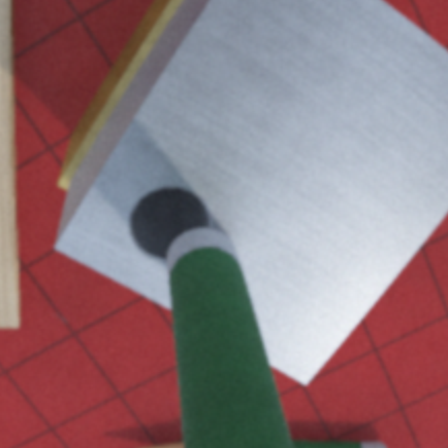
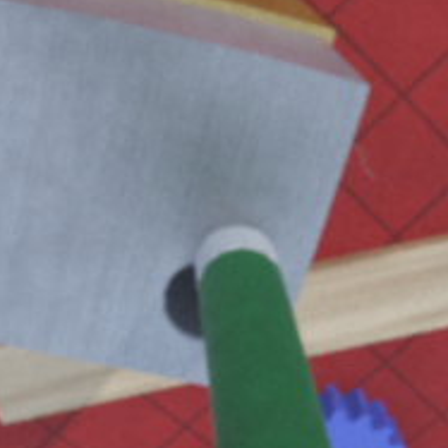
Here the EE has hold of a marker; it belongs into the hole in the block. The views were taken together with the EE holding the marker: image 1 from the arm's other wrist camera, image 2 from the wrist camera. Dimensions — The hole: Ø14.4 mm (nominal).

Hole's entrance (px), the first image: (170, 225)
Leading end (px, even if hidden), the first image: (202, 259)
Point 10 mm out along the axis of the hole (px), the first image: (173, 246)
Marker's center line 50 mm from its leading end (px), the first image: (231, 411)
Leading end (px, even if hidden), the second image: (235, 261)
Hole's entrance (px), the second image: (206, 302)
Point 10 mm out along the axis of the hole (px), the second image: (209, 330)
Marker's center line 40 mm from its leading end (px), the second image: (262, 393)
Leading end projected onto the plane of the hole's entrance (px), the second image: (235, 260)
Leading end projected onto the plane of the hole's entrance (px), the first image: (202, 258)

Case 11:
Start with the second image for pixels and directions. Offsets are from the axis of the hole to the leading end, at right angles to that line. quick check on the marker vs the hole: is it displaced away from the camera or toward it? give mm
toward the camera, 6.8 mm

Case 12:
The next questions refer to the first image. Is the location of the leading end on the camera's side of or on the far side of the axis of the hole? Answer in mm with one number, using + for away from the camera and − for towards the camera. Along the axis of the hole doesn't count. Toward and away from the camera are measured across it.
7.7
